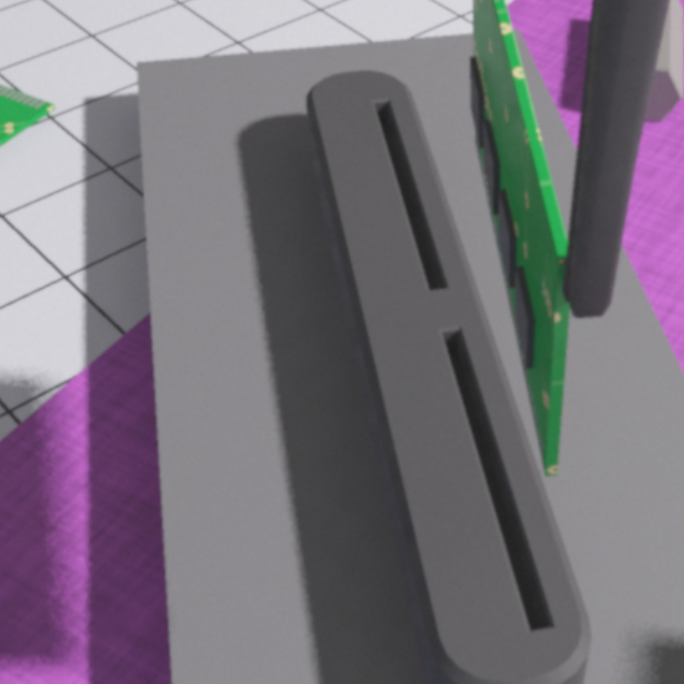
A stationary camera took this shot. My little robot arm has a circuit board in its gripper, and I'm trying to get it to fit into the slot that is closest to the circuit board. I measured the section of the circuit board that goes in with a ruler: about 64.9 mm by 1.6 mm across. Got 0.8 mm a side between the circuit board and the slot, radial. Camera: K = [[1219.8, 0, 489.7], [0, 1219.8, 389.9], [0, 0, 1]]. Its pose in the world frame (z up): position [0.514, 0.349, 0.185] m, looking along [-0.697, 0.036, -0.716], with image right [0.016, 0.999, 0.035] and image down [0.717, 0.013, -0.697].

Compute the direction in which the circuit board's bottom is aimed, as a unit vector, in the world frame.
[-0.13, 0.04, -0.99]
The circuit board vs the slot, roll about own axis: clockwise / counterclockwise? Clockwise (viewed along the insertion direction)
Clockwise
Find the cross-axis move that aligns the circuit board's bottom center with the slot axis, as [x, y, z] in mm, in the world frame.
[0.5, -1.8, 0.0]
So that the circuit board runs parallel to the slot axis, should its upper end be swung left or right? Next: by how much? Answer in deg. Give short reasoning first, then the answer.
Bottom at (511, 291)
30 mm back along its center line: (514, 134)
If it were straight, that would be at (522, 115)
The difference has a component of 7.4 px left
At about 7.84 px/mm, that's 7.4 / 7.84 = 0.9 mm
Its upper end leans asin(0.9 / 30) = 2° that way, so its bottom points right
=> Right, 2°
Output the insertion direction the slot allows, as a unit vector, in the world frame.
[0.00, 0.00, -1.00]
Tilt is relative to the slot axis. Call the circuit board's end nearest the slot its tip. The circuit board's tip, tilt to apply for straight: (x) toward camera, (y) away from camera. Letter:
x
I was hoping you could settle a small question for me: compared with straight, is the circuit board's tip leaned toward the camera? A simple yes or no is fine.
No
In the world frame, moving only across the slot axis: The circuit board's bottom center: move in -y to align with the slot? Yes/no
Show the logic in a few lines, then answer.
Move right ≈ -1.7 mm, along [0.06, 1.00, 0.00]
Move away from the camera ≈ -0.6 mm, along [-1.00, 0.06, 0.00]
y: -1.7 × 1.0 + -0.6 × 0.06 = -1.7 mm
=> Yes
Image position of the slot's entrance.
(490, 461)
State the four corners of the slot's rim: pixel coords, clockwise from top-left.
(441, 330), (458, 328), (550, 625), (530, 628)
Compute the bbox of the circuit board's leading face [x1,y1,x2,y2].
[475, 146, 555, 470]
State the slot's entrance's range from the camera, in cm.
20.5 cm
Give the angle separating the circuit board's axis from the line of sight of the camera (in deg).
41°
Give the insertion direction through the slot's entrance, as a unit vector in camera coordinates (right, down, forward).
[-0.04, 0.70, 0.72]
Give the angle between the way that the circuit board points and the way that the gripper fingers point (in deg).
8°
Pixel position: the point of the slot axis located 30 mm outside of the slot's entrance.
(497, 331)
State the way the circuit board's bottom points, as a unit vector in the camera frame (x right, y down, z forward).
[0.00, 0.60, 0.80]
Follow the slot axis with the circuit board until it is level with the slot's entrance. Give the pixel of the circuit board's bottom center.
(500, 459)
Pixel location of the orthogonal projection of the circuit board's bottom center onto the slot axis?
(499, 293)
